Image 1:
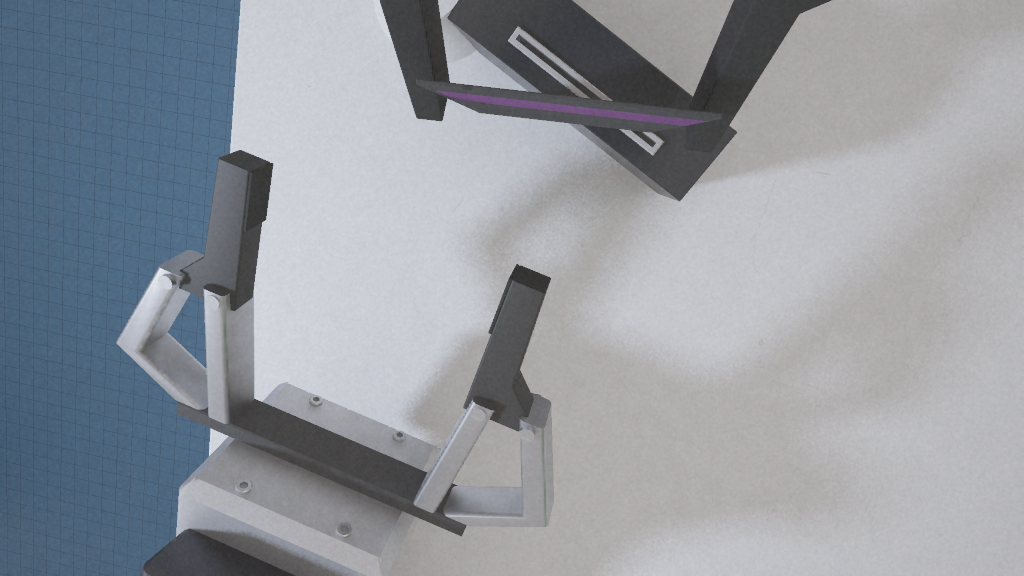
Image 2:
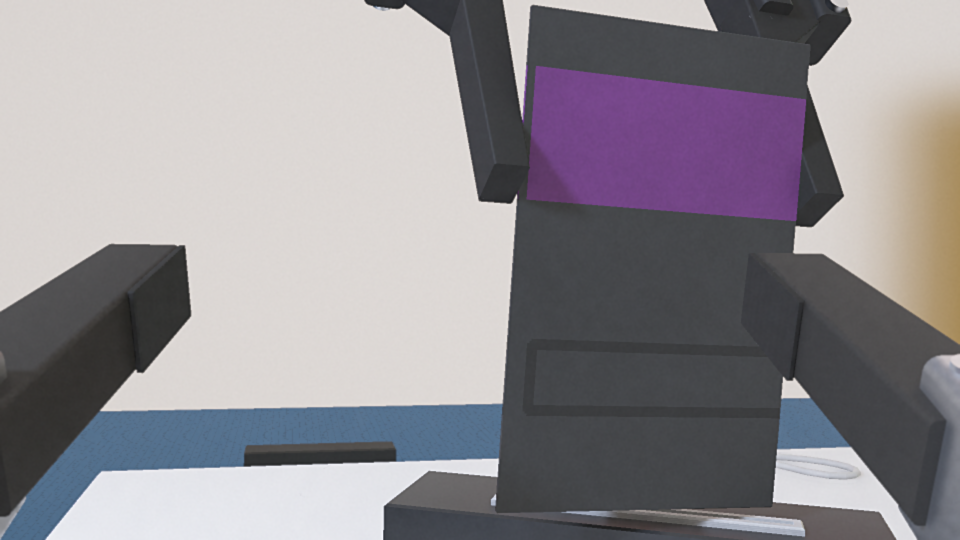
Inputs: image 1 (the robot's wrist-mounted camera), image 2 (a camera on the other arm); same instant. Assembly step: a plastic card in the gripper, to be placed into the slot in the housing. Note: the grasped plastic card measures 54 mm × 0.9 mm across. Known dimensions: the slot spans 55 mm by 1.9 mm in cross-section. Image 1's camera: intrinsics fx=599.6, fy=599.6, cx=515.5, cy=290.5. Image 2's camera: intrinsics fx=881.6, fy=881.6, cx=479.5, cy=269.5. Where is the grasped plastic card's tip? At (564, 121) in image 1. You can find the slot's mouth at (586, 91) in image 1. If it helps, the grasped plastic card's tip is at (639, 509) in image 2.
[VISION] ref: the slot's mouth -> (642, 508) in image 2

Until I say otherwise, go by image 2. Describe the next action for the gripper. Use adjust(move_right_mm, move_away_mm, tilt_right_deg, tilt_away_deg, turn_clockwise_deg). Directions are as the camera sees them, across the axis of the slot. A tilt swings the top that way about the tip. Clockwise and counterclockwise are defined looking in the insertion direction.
adjust(0.4, 11.4, -3, 0, 31)
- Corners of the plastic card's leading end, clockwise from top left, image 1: (484, 110), (646, 129), (645, 132), (483, 113)
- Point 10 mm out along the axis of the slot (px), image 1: (586, 87)
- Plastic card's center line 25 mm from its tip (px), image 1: (565, 117)
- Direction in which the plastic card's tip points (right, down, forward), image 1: [0.07, -0.23, 0.97]
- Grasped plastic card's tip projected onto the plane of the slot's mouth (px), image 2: (639, 526)
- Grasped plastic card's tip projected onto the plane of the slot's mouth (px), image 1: (564, 122)
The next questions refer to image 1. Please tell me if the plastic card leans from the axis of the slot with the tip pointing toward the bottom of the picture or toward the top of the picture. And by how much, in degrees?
2° up
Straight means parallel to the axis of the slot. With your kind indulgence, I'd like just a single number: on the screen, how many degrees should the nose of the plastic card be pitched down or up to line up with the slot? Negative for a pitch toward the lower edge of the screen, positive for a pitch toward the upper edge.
-2°
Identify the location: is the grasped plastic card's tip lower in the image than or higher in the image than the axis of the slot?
Lower
